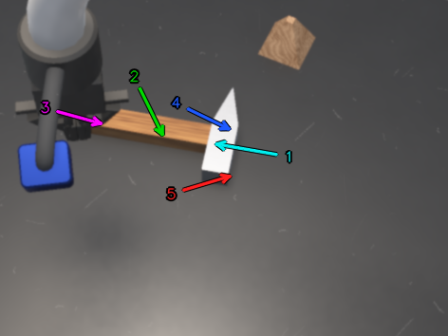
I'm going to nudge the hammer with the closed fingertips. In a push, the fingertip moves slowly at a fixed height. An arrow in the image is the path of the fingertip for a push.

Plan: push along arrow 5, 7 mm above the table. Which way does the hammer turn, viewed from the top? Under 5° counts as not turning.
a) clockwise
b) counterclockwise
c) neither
b
